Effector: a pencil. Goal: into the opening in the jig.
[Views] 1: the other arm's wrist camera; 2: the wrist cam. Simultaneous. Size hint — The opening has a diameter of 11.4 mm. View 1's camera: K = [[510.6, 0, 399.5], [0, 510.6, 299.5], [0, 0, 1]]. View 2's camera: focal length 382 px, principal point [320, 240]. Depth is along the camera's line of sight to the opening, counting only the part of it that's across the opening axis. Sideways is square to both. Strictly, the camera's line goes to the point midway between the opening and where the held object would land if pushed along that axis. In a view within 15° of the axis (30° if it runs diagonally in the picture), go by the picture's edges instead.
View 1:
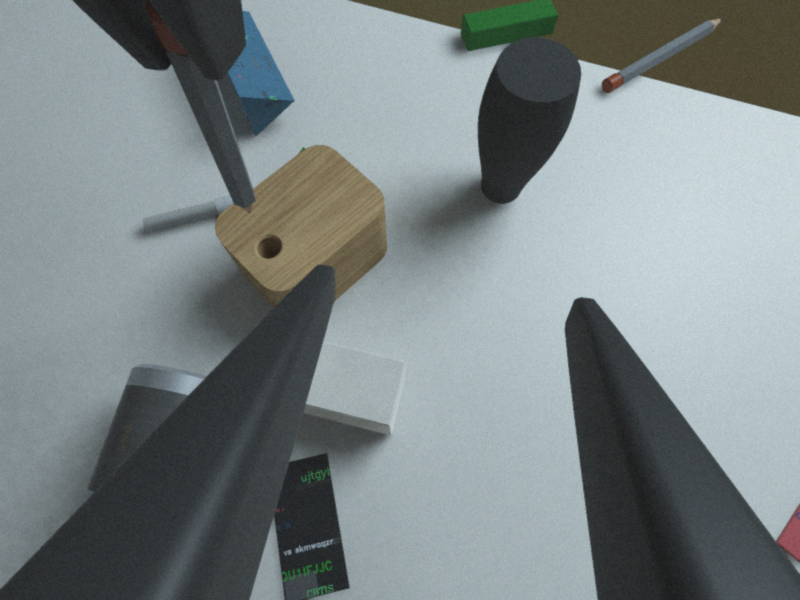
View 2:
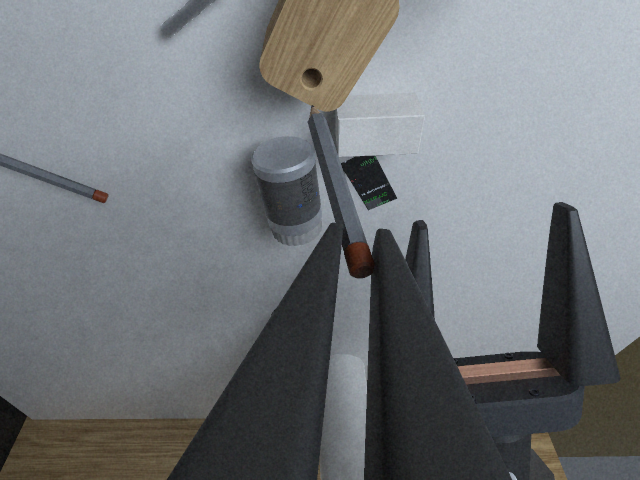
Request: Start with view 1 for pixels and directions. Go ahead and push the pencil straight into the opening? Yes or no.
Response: No. Tilt the pencil's rear end 3° left and 9° away from the camera, pivoting on its leading end. Then push it straight in.
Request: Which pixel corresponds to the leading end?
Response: [249, 211]
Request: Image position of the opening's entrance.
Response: [268, 247]
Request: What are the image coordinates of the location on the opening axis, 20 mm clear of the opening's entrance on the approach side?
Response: [257, 226]
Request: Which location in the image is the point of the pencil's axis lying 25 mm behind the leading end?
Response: [238, 183]
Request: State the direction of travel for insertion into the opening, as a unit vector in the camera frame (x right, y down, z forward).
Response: [0.00, 0.36, 0.93]
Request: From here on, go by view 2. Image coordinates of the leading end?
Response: [312, 105]
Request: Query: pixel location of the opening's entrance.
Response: [311, 79]
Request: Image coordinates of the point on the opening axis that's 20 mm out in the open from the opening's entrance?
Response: [311, 95]
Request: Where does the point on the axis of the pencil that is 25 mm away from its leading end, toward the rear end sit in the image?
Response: [320, 133]
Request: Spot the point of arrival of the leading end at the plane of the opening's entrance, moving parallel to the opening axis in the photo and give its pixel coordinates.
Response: [311, 79]
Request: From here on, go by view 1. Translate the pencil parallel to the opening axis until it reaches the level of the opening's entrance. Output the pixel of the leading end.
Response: [268, 247]
